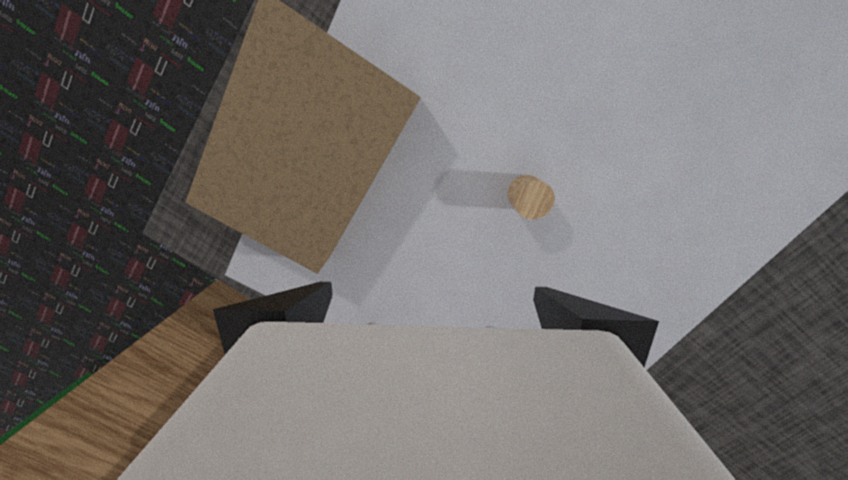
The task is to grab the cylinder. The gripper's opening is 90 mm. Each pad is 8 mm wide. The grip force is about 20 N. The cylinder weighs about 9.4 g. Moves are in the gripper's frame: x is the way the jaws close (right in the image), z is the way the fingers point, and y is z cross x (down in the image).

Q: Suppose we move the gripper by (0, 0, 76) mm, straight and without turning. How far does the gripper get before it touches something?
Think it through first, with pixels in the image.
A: Path of the gripper's tip: (432, 290) to (433, 232)
Height above the table: 126 mm to 51 mm
Nothing is in the way.
Answer: All the way
